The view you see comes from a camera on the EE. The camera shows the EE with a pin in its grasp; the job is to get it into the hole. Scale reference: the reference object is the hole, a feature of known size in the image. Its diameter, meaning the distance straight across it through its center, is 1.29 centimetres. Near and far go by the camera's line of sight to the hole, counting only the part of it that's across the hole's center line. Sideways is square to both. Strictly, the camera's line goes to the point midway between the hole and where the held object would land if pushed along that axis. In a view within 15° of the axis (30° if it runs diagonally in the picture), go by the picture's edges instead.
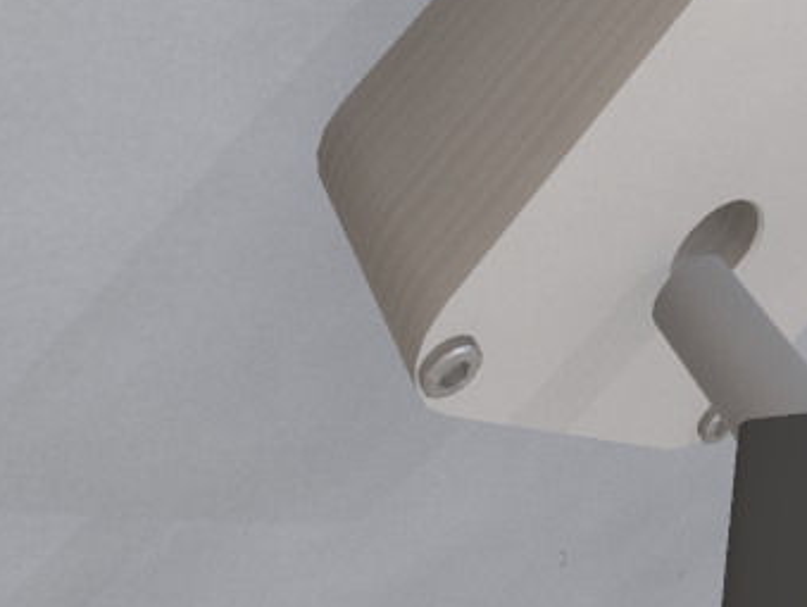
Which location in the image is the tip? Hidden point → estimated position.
[690, 292]

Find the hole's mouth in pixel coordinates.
[718, 249]

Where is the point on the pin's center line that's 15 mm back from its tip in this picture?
[764, 390]

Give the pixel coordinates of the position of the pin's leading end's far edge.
[705, 310]

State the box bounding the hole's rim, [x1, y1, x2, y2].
[672, 203, 760, 296]

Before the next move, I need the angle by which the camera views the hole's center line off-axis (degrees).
58 deg

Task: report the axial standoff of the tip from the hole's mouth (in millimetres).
2.9 mm

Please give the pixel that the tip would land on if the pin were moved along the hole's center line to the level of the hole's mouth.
[676, 274]

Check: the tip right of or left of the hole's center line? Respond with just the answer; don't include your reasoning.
left

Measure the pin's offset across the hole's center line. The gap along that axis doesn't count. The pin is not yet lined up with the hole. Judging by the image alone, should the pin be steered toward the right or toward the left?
Toward the right

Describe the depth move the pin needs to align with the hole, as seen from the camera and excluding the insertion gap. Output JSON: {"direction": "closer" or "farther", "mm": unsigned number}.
{"direction": "farther", "mm": 2.4}

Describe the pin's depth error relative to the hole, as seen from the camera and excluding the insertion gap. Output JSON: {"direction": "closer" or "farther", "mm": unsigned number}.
{"direction": "closer", "mm": 2.4}

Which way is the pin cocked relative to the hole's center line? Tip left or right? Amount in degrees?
0 deg
